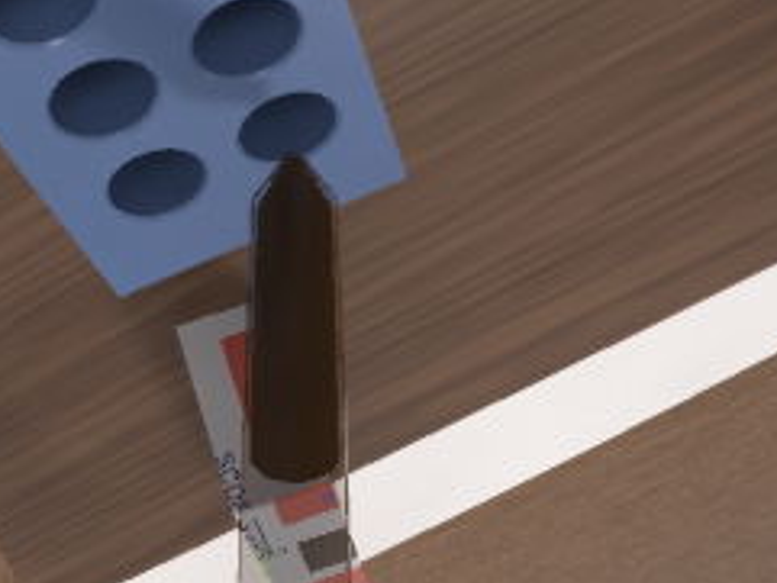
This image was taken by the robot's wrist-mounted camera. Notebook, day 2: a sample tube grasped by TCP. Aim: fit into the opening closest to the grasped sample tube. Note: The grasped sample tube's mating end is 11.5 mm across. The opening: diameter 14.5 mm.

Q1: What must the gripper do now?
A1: Tilt the sample tube's rear end 13° right and 15° away from the camera, pivoting on its tip. Shift the sample tube 0.42 cm away from the camera. Then guide it straight in.
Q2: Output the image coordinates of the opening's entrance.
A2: (289, 130)
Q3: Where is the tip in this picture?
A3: (294, 159)
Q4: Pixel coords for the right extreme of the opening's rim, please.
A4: (336, 112)
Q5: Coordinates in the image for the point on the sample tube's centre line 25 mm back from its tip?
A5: (294, 286)
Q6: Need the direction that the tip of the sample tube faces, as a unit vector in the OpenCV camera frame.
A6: [0.00, -0.77, 0.64]
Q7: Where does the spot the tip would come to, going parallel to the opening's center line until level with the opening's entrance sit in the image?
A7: (276, 115)
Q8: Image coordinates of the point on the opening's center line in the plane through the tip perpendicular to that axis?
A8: (306, 174)
